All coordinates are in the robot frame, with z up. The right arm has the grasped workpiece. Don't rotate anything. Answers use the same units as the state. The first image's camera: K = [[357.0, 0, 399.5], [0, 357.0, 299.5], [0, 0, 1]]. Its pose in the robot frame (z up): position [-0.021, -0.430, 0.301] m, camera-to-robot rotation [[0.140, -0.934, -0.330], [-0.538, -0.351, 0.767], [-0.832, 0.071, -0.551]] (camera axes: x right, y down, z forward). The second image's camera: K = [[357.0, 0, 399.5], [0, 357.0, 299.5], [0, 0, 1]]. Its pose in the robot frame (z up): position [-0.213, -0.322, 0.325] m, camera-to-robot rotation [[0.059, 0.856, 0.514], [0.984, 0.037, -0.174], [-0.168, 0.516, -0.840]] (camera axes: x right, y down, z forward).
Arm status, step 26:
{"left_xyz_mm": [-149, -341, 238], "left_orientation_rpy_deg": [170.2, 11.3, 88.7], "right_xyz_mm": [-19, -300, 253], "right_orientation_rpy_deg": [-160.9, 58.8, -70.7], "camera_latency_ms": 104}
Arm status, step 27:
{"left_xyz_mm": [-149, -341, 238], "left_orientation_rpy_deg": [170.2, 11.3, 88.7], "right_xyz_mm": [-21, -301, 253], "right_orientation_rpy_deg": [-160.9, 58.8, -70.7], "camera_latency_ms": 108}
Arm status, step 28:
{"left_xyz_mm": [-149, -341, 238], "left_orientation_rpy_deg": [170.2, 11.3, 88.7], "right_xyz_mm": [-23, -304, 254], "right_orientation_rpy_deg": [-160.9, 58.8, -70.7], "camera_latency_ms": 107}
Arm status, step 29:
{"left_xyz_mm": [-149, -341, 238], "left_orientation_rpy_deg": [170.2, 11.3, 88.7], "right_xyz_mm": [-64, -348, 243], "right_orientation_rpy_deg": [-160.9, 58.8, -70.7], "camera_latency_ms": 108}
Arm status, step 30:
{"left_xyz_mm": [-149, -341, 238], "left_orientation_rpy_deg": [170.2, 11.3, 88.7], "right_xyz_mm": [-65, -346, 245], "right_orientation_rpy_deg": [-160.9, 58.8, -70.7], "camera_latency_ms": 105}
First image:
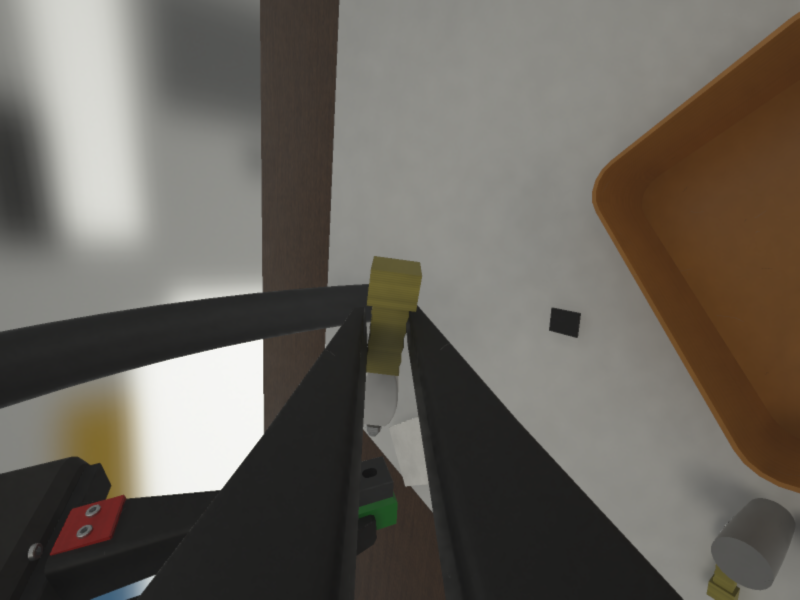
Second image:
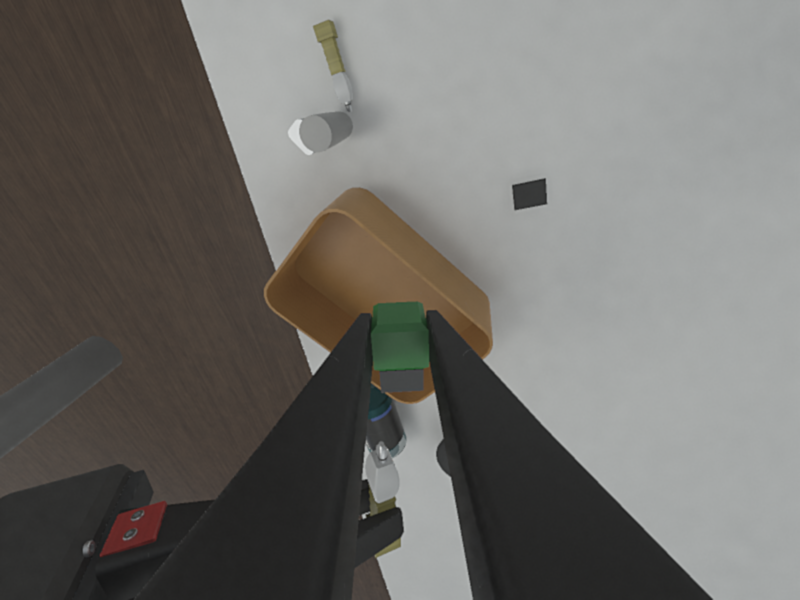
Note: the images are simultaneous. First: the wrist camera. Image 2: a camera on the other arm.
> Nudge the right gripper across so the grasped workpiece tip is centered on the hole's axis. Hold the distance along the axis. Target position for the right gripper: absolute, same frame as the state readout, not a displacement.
[-65, -338, 242]

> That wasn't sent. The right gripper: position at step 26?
[-19, -300, 253]
